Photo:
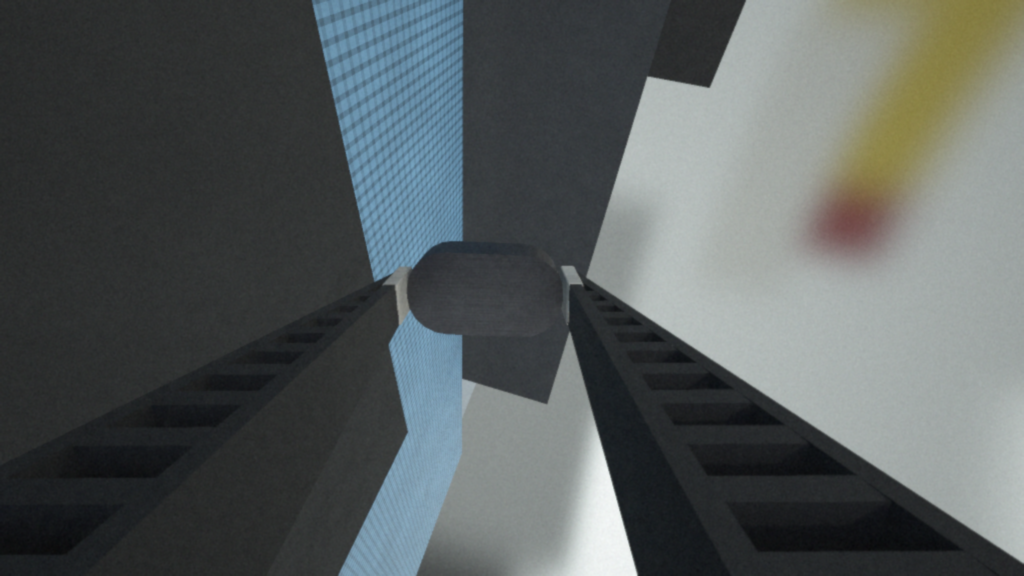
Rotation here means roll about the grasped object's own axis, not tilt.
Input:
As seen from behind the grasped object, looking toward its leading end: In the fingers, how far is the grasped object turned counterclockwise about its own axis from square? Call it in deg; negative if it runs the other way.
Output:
-2.6
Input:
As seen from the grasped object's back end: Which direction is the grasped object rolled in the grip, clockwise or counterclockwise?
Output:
Clockwise
